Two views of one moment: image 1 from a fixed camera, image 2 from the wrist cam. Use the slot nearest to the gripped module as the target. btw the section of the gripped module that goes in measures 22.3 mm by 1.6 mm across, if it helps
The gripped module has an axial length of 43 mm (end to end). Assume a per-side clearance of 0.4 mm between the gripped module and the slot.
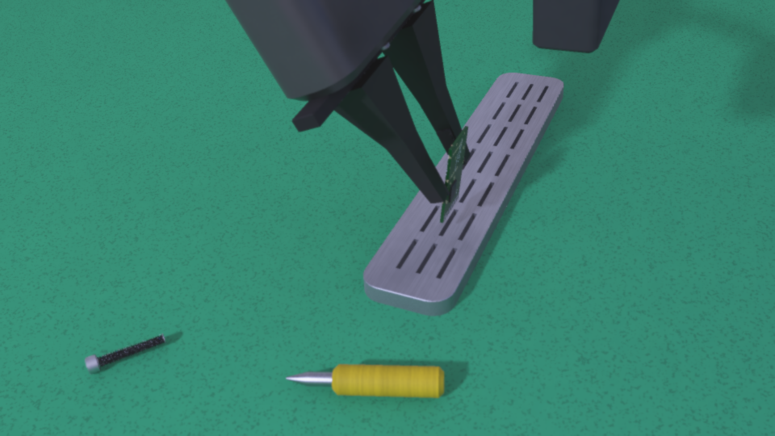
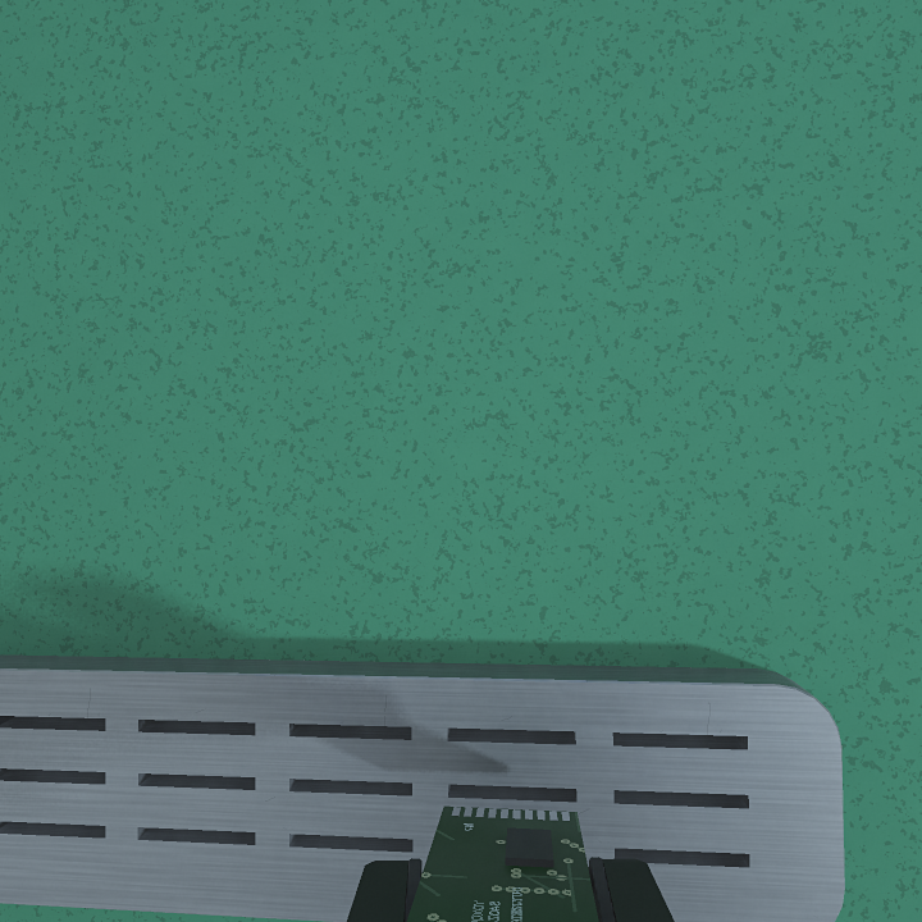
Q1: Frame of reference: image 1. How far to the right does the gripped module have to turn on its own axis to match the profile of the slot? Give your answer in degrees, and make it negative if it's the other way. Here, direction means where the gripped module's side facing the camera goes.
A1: 0

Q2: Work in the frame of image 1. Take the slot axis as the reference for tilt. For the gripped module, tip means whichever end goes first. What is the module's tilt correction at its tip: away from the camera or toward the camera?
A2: The tip needs 2° toward the camera.

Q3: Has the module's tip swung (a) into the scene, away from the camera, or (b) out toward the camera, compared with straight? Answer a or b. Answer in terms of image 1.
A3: a
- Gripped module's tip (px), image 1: [449, 210]
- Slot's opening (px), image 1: [448, 222]
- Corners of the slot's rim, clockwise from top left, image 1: [454, 209], [458, 209], [442, 236], [438, 235]
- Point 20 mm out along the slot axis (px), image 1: [448, 190]
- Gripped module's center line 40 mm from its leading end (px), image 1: [458, 143]
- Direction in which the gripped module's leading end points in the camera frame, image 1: [-0.05, 0.77, 0.63]
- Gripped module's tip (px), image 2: [509, 813]
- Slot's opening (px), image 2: [511, 793]
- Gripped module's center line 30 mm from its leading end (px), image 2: [503, 914]
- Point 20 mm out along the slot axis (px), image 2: [510, 861]
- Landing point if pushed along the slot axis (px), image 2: [510, 791]
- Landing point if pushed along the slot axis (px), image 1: [449, 222]

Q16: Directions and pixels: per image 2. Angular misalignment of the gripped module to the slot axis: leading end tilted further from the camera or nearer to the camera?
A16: Further

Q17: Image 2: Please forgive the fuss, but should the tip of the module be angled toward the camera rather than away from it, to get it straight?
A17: Yes
